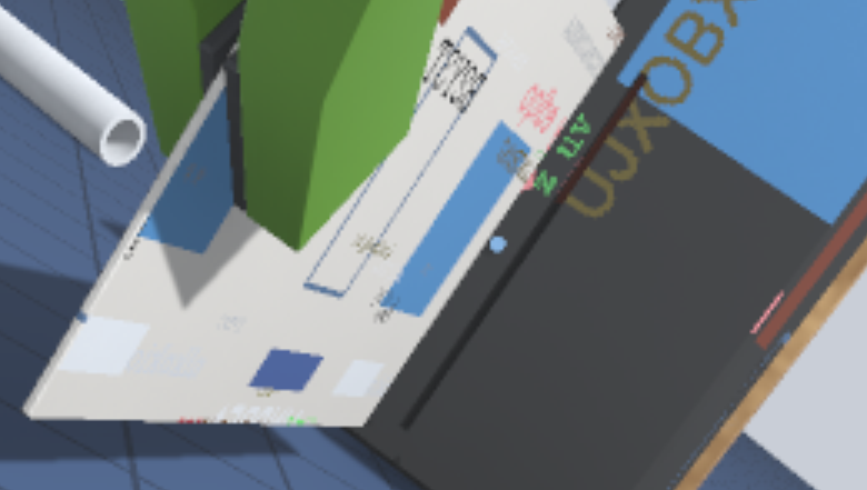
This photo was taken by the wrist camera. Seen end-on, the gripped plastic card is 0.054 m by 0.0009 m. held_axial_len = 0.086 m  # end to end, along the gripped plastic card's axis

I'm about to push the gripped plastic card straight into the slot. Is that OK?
Yes. It's lined up and straight, so slide it straight in.
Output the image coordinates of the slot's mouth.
(518, 259)
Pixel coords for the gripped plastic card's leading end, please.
(484, 238)
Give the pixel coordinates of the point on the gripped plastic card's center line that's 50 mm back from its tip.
(365, 171)
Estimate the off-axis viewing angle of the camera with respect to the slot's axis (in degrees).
13°
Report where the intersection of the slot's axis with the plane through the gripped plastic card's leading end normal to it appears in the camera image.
(483, 239)
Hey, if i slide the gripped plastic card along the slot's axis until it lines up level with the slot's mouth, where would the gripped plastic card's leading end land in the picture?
(520, 258)
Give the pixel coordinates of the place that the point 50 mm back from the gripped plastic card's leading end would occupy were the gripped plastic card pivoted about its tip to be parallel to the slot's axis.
(363, 171)
